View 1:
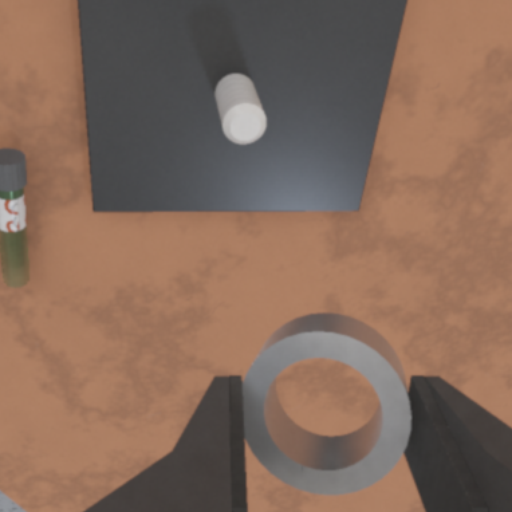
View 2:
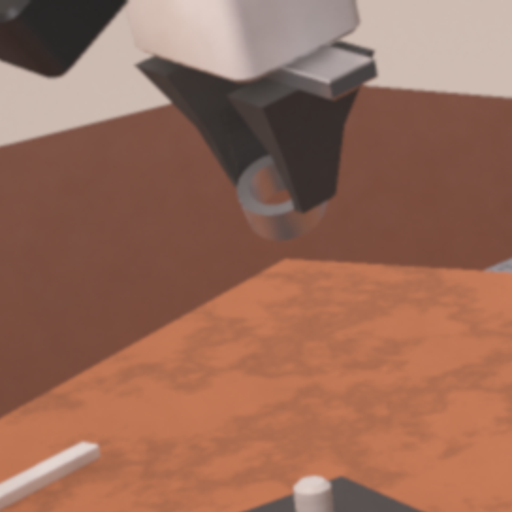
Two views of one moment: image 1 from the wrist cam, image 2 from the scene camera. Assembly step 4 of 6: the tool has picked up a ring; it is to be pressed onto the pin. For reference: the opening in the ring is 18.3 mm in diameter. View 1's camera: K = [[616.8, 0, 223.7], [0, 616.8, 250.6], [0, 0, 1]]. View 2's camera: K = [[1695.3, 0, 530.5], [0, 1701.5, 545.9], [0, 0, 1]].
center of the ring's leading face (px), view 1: [327, 386]
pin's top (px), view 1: [245, 127]
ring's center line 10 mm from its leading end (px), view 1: [323, 408]
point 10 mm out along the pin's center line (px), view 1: [250, 142]
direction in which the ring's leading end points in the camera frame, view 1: [0.23, -0.14, 0.96]
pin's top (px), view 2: [311, 481]
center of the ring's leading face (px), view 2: [287, 209]
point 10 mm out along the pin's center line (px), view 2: [308, 455]
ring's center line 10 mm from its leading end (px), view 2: [279, 189]
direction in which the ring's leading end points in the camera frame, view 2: [0.14, 0.50, 0.85]
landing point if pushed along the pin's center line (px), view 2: [317, 476]
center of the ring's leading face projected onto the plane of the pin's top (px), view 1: [250, 139]

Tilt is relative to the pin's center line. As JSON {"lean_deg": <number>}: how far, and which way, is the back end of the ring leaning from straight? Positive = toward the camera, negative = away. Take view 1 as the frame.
{"lean_deg": 33}

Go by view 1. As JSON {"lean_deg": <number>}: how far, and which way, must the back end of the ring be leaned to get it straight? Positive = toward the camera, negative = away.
{"lean_deg": -33}

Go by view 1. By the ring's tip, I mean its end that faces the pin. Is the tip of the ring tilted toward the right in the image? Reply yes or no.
yes

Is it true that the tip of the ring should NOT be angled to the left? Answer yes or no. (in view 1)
no

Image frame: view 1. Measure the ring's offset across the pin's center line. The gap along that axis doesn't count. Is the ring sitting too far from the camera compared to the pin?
Yes

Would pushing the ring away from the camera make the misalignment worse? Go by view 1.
Yes

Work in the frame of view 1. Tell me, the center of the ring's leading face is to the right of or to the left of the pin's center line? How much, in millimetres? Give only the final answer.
right, 0.3 mm

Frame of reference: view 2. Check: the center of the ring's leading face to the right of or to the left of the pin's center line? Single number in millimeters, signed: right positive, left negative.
2.4

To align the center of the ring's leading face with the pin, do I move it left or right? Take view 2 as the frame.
left

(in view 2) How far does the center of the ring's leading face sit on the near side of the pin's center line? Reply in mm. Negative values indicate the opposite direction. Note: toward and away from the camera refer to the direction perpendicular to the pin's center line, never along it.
-3.7

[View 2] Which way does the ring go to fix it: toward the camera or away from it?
Toward the camera, 3.7 mm.
